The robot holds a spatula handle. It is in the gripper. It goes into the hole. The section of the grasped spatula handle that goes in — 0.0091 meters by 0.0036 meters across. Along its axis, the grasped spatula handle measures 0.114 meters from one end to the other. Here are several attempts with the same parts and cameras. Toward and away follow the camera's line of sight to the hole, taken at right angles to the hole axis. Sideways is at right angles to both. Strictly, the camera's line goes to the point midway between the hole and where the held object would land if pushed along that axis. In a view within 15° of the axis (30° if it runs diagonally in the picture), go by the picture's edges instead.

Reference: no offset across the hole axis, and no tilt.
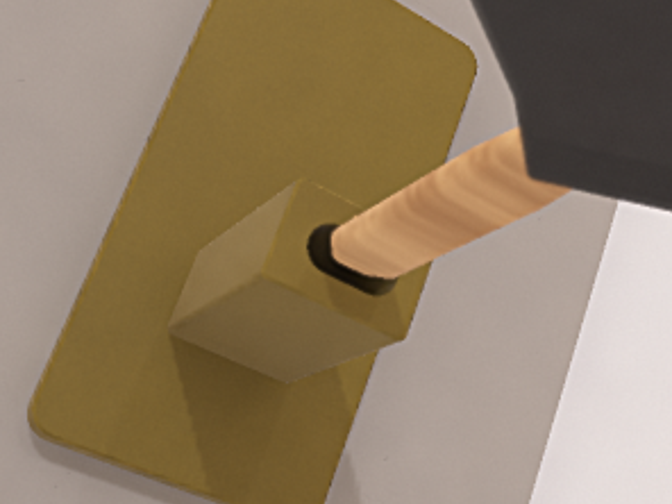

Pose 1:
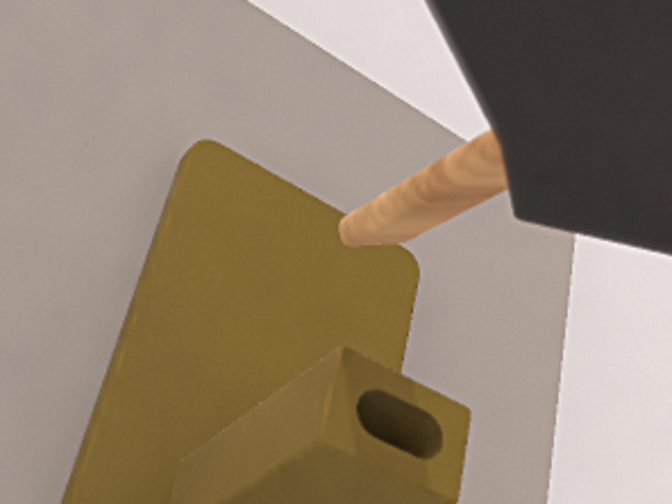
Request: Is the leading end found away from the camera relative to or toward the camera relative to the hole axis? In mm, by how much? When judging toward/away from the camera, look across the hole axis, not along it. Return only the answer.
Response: 11.9 mm away

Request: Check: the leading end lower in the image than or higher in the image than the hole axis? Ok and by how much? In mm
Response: 20.1 mm higher

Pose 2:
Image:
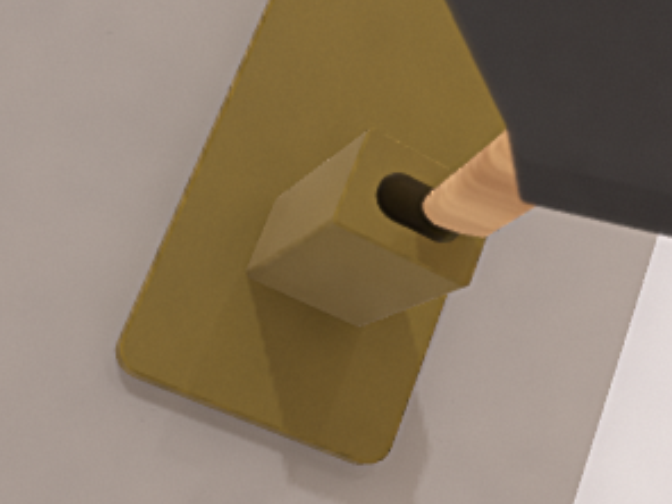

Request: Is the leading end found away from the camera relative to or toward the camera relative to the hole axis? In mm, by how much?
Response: 2.4 mm away

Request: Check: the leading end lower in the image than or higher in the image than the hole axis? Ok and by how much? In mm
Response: 3.0 mm lower

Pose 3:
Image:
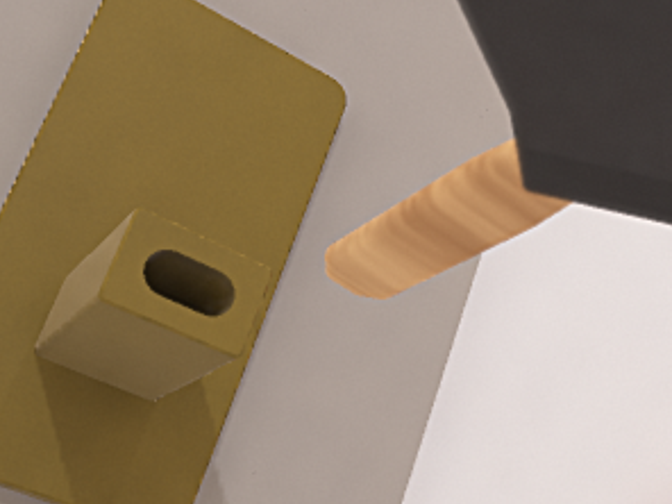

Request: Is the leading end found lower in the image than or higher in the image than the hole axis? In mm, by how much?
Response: 2.8 mm lower

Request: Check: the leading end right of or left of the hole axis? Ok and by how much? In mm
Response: 11.4 mm right
